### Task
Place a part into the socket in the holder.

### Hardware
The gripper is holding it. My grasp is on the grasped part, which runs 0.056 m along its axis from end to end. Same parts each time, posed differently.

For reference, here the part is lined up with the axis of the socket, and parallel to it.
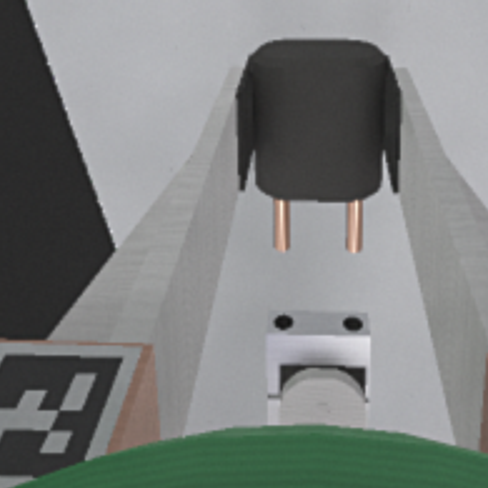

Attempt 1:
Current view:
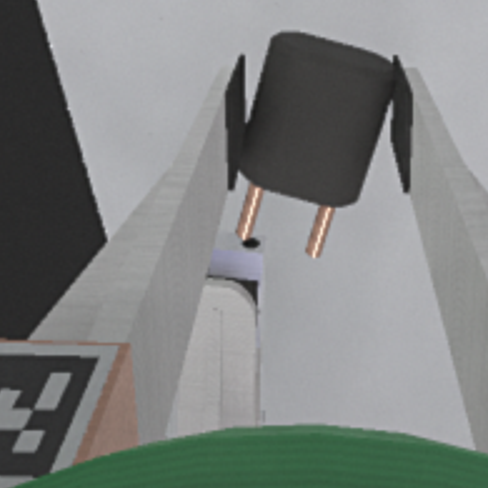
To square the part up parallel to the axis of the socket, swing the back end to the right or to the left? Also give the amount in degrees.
13° left
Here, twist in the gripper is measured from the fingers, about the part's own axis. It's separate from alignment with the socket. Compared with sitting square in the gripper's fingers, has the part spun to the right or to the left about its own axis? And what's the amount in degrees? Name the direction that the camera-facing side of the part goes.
0°
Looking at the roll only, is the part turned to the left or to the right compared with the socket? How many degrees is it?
3° right
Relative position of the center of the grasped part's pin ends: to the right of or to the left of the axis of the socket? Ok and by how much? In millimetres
16 mm right

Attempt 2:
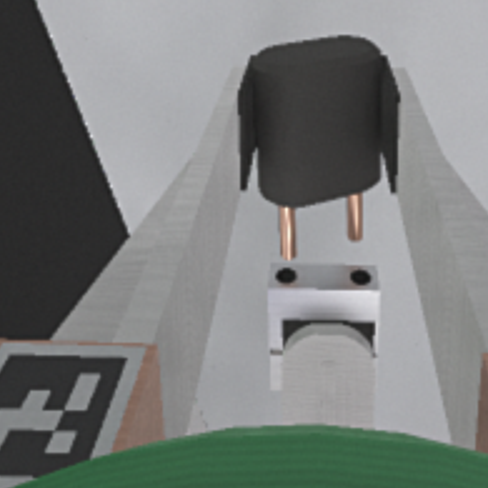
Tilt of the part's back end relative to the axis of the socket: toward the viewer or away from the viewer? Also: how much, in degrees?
3° away
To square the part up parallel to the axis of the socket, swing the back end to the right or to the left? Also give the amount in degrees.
2° right
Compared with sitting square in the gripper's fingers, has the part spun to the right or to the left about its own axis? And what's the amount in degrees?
22° right
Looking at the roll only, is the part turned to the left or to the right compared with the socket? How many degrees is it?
22° right
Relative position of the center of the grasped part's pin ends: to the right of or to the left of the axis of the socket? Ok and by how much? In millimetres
0 mm

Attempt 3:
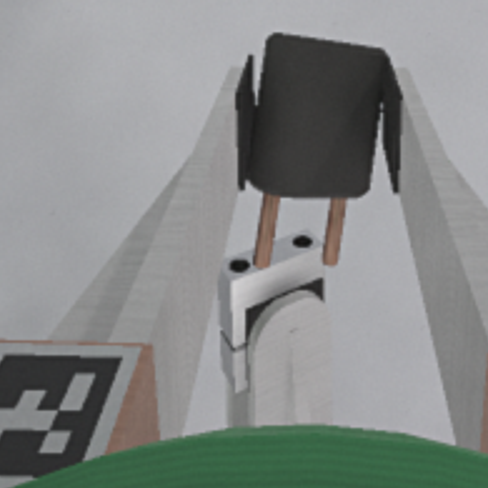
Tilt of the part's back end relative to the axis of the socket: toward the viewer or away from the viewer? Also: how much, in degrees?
16° away
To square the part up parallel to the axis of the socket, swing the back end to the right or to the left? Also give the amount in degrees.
10° left
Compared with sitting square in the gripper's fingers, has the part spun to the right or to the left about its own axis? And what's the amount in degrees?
29° right
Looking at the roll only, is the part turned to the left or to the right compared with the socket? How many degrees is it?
5° left
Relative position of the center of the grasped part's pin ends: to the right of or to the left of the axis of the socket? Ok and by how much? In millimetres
6 mm right

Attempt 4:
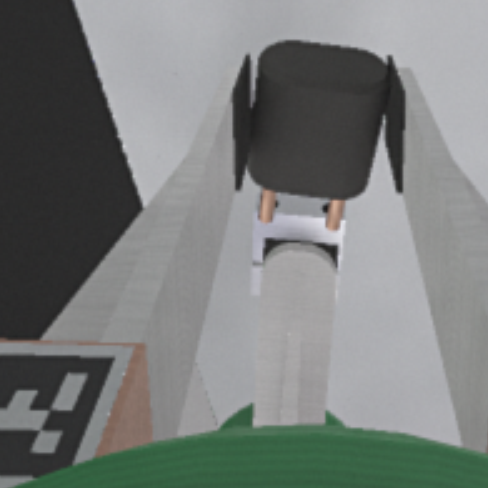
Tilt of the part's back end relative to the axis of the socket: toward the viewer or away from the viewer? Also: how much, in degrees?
8° toward
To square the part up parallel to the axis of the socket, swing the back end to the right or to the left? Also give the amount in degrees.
4° left
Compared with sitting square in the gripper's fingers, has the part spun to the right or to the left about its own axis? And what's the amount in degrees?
1° left
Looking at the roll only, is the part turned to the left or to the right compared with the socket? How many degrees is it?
2° right
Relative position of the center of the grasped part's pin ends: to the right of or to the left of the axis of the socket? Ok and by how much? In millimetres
0 mm

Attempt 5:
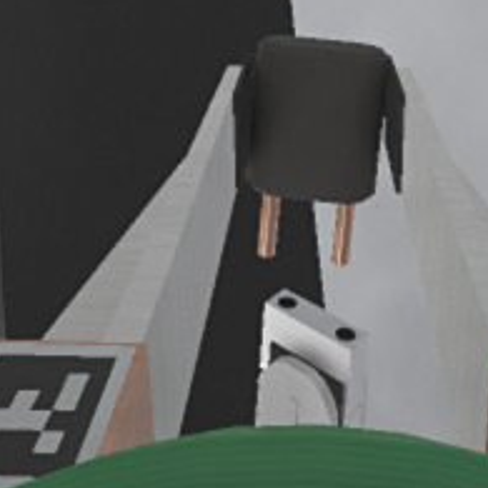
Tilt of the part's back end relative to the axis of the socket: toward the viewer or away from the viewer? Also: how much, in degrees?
2° away
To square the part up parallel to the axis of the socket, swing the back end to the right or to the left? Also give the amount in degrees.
1° left
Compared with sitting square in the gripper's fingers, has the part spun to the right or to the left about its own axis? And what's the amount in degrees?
0°
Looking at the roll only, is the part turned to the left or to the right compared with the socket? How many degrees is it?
34° right
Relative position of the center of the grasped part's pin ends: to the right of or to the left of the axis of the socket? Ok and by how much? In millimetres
5 mm left

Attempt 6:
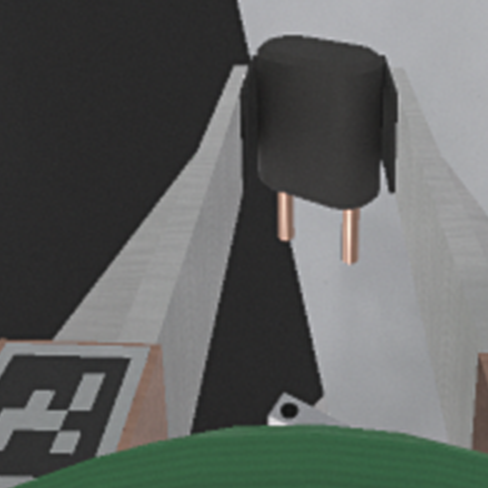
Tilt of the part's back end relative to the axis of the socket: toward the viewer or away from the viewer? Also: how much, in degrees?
0°
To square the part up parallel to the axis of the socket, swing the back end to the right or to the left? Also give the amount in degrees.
0°
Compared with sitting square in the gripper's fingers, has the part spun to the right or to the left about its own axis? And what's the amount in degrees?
28° left
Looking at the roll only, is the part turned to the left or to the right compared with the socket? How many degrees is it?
0°
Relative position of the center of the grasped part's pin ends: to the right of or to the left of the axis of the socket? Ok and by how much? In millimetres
0 mm

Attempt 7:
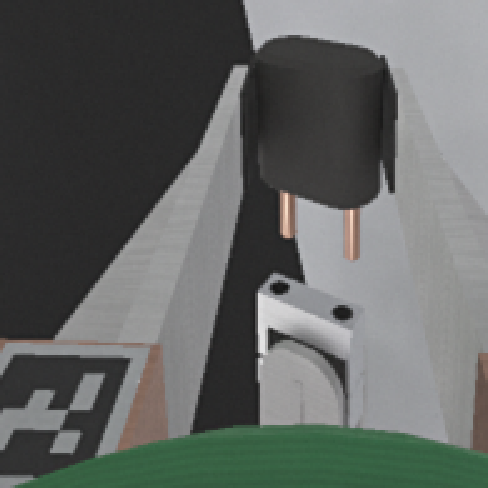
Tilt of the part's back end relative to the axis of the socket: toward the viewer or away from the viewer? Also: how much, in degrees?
2° toward
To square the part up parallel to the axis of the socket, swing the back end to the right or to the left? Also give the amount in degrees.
1° right
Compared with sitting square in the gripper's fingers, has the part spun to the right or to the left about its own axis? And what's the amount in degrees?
28° left
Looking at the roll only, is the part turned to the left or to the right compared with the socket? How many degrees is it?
1° left
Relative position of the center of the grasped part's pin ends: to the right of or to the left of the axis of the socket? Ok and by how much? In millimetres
3 mm right
